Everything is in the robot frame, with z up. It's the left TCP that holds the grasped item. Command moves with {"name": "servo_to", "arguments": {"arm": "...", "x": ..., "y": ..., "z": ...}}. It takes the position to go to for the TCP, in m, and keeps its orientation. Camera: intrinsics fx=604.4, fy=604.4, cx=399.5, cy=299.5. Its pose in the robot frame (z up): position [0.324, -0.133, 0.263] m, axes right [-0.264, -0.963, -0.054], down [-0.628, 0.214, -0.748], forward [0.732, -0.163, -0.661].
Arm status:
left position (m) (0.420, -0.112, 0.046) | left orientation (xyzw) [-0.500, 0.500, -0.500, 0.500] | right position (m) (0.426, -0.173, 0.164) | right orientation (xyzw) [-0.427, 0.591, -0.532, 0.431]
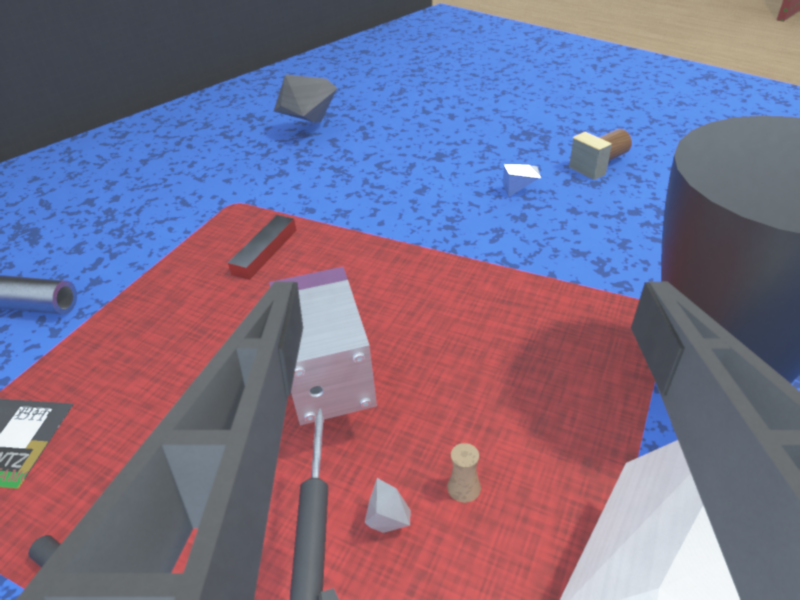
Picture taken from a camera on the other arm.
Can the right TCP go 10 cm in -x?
{"name": "servo_to", "arguments": {"arm": "right", "x": 0.326, "y": -0.173, "z": 0.164}}

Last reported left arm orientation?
[-0.500, 0.500, -0.500, 0.500]

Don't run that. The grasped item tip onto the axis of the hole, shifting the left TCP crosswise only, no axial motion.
{"name": "servo_to", "arguments": {"arm": "left", "x": 0.420, "y": -0.112, "z": 0.046}}
